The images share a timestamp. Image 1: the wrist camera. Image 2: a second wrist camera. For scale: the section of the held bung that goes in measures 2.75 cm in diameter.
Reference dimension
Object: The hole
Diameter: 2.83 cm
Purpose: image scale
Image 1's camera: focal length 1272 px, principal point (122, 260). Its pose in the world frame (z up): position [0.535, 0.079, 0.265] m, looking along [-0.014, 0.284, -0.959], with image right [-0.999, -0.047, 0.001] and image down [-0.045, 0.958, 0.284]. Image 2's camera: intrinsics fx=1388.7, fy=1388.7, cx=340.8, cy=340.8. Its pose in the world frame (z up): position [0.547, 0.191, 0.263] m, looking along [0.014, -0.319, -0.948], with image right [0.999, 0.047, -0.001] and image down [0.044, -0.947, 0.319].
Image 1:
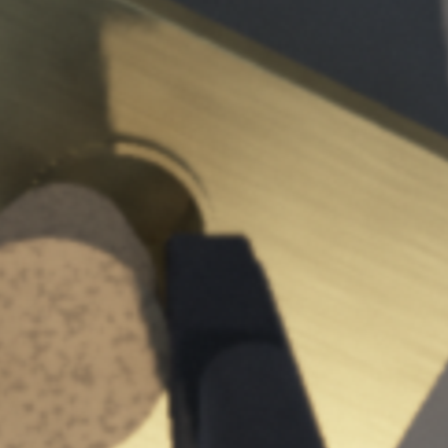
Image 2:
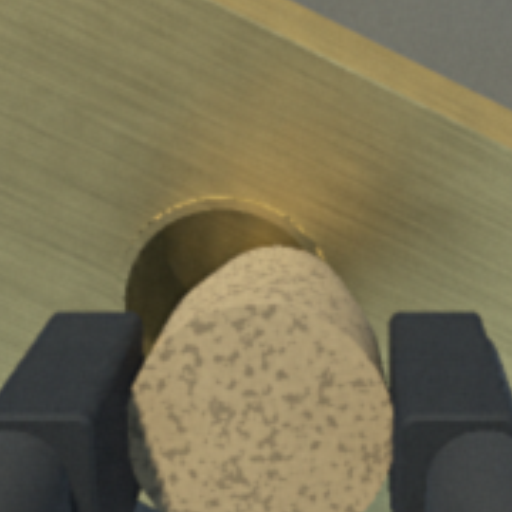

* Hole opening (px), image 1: (115, 242)
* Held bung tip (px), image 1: (63, 251)
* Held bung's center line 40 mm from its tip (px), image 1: (49, 348)
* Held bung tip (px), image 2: (277, 321)
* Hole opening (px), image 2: (224, 306)
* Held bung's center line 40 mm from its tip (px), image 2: (261, 425)
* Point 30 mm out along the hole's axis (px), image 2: (204, 379)
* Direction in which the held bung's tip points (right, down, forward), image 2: [0.00, -0.30, 0.95]
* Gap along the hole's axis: 6.0 mm
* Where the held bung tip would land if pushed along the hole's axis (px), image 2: (279, 308)
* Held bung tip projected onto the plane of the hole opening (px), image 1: (65, 240)
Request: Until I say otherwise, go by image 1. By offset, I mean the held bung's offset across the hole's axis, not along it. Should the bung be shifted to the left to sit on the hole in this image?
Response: No
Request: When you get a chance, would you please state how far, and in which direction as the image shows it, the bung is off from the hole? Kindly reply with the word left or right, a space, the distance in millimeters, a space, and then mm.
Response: left 7.8 mm
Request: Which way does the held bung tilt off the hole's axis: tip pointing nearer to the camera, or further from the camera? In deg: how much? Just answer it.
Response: Nearer, 1.1 degrees
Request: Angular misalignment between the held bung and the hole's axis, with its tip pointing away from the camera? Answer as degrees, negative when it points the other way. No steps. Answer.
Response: -1.1
